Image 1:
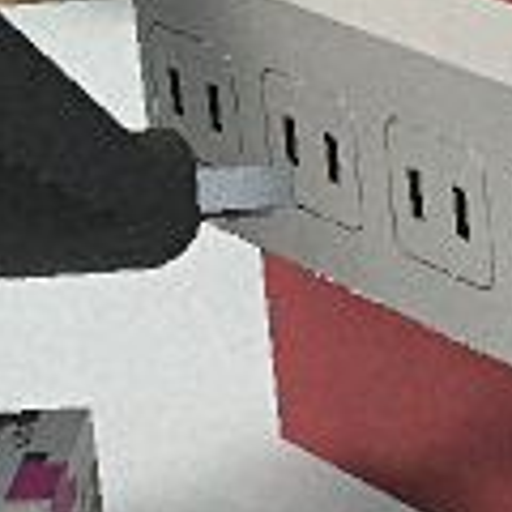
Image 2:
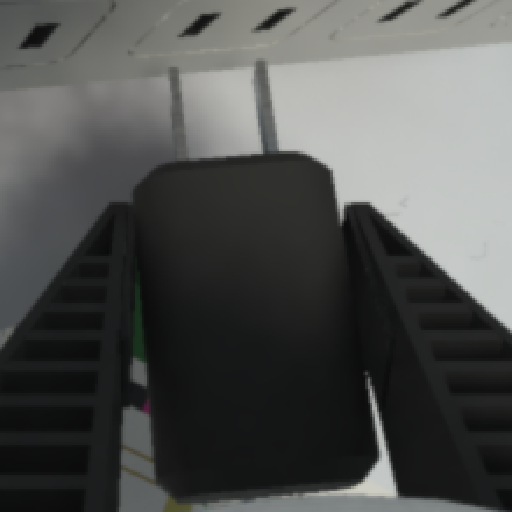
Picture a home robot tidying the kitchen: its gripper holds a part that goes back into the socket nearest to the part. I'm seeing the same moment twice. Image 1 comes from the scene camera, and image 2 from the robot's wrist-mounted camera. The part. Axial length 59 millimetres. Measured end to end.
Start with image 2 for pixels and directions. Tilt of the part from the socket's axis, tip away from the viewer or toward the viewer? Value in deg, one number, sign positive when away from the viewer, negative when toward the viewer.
+14

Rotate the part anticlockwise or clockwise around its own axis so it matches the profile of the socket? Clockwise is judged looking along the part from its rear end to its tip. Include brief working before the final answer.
Across its tip, its midline runs from (168, 77) to (263, 68)
Matched to the socket, that would run from (172, 66) to (258, 78)
So it's rolled about 25° anticlockwise
=> Clockwise

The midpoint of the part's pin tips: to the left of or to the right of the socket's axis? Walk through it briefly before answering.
Tip at (216, 72), socket at (237, 22)
Gap along the axis ≈ 5.3 mm
Pushed straight in, it lands at (207, 39)
Its miss has a component of 33.4 px to the left
Scale that way ≈ 6.87 px/mm
Offset = 33.4 / 6.87 = 4.9 mm
=> Left

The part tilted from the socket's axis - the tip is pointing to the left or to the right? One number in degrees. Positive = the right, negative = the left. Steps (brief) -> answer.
Tip at (216, 72)
50 mm back along its center line: (258, 415)
If it were straight, that would be at (303, 410)
The difference has a component of 41.4 px to the left
At about 7.51 px/mm, that's 41.4 / 7.51 = 5.5 mm
Its rear end leans asin(5.5 / 50) = 6° that way, so its tip points to the right
=> +6

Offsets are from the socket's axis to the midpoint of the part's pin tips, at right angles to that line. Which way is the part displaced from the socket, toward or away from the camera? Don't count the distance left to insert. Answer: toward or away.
away

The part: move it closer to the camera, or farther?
Closer
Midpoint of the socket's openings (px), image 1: (311, 149)
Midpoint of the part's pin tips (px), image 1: (280, 191)
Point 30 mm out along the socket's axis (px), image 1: (147, 198)
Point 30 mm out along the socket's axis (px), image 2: (290, 223)
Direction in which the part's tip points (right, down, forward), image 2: [-0.09, -0.92, 0.38]
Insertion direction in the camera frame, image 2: [-0.24, -0.96, 0.16]
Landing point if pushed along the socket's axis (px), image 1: (309, 182)
